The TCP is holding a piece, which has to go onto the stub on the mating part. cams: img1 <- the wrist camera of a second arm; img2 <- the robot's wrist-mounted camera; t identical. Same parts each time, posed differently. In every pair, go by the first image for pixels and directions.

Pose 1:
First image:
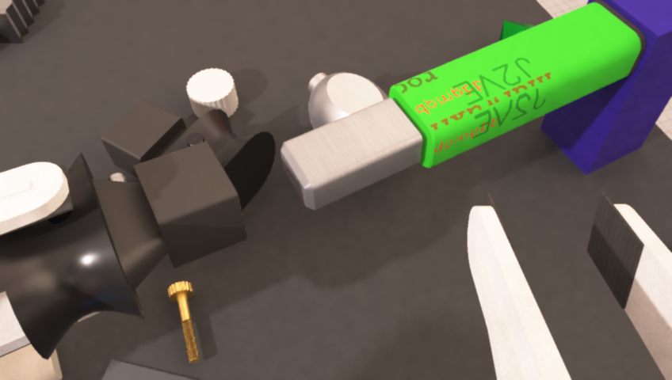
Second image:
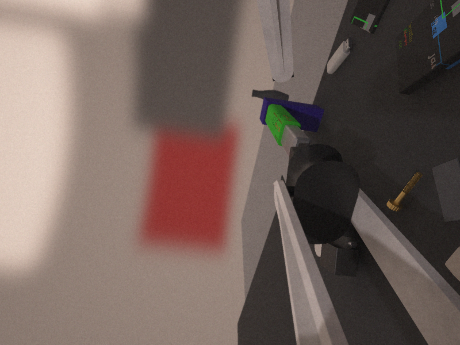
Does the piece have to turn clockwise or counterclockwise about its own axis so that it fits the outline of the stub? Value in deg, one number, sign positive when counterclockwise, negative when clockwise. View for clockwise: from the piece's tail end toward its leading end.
-9
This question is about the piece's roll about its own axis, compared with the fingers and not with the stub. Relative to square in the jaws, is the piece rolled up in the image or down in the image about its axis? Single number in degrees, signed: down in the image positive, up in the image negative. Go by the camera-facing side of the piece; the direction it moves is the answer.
0
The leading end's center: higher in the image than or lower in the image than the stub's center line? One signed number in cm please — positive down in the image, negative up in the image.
-0.53
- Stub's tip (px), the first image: (293, 178)
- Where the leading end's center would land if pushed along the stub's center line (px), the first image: (287, 163)

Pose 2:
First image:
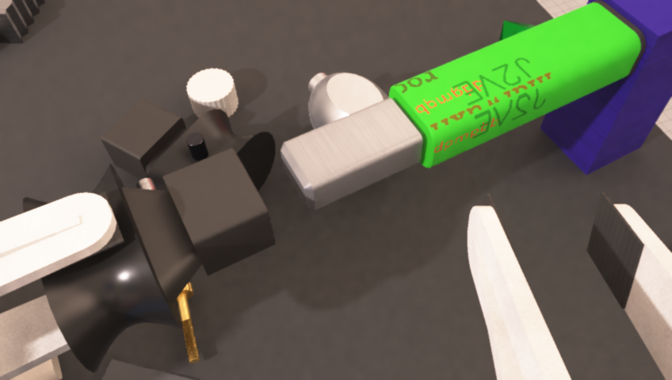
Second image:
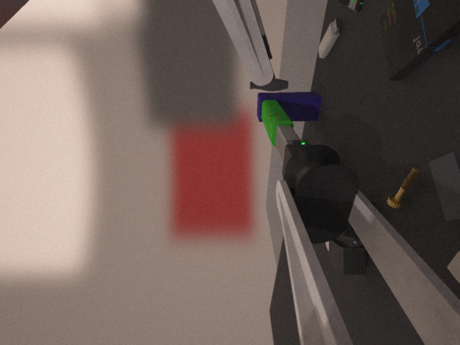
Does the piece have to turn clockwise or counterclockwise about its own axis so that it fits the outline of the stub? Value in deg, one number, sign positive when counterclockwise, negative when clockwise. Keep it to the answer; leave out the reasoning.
0
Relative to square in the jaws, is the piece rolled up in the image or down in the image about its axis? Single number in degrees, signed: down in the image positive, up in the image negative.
0
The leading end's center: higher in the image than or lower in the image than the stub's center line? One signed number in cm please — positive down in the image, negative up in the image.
0.00
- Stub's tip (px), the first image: (293, 178)
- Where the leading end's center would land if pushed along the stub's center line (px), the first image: (293, 178)

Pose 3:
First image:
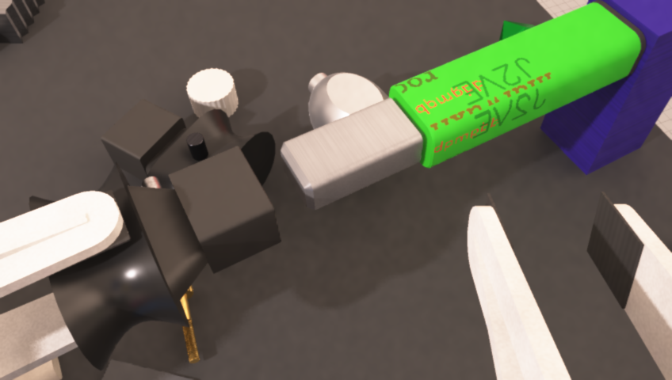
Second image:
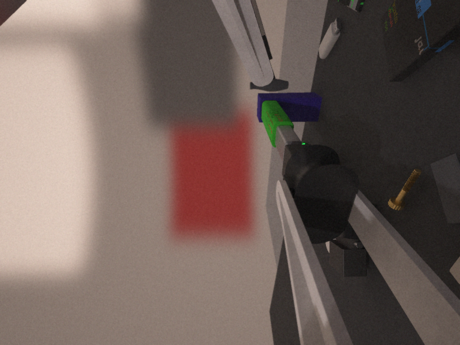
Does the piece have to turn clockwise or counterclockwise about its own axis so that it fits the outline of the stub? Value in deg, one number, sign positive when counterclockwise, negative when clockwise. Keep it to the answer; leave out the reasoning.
0
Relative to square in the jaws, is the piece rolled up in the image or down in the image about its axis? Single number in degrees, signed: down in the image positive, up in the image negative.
0
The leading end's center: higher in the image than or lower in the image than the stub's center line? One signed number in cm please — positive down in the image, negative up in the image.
0.01
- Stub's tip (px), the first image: (293, 178)
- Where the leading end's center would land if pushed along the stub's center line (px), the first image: (293, 179)

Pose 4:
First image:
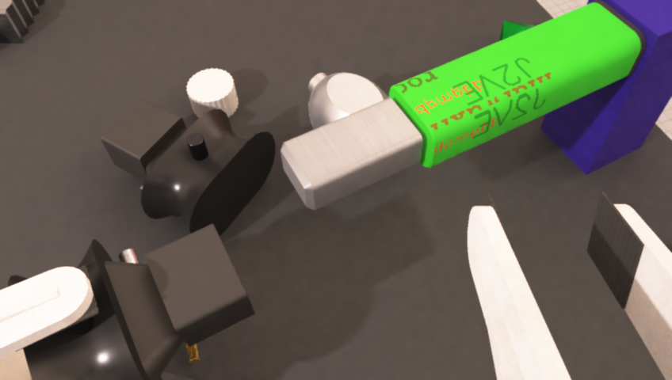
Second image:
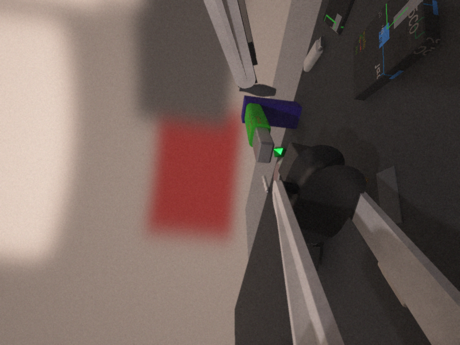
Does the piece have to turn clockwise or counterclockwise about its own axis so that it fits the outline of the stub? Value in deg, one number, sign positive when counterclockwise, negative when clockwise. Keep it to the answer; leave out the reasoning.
7
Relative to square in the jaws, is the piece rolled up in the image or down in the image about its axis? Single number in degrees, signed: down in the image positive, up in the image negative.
15
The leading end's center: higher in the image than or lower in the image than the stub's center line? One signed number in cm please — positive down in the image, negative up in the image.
1.88
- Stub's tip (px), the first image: (293, 178)
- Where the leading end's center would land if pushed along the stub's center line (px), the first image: (311, 232)

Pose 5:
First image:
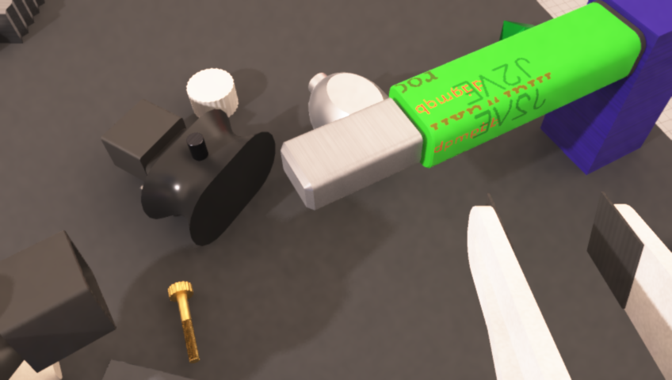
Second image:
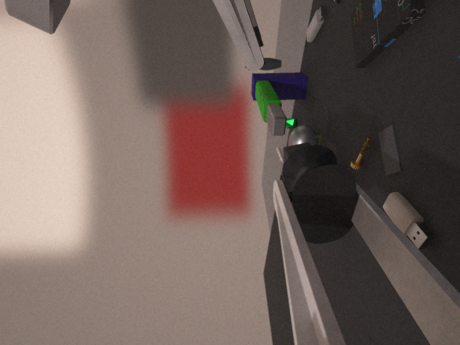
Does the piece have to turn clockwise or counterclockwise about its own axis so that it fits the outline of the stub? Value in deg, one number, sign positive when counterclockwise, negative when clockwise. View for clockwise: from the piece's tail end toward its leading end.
-12
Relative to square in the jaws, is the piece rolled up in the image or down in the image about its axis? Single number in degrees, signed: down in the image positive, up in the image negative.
-12
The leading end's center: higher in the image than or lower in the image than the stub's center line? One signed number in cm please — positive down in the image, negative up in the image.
0.27
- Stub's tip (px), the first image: (293, 178)
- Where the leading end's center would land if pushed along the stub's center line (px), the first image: (297, 186)

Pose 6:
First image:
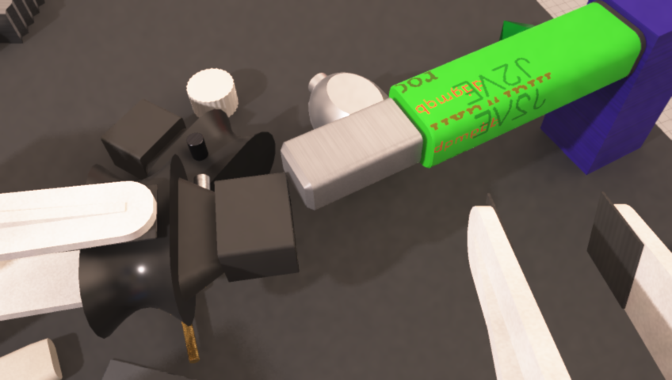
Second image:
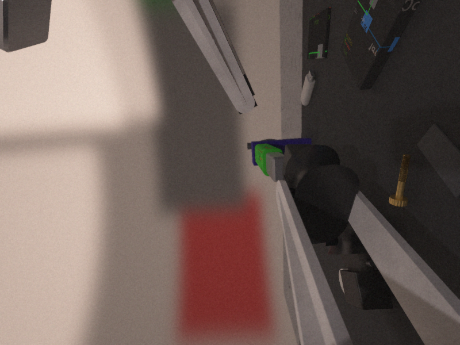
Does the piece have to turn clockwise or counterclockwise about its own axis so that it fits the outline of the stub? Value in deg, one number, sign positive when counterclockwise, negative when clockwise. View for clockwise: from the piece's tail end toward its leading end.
4
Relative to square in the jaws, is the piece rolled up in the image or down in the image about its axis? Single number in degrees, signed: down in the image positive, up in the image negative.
0
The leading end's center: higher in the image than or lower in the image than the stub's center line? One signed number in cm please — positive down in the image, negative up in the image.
1.29
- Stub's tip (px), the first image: (293, 178)
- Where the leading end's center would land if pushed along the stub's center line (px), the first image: (307, 215)
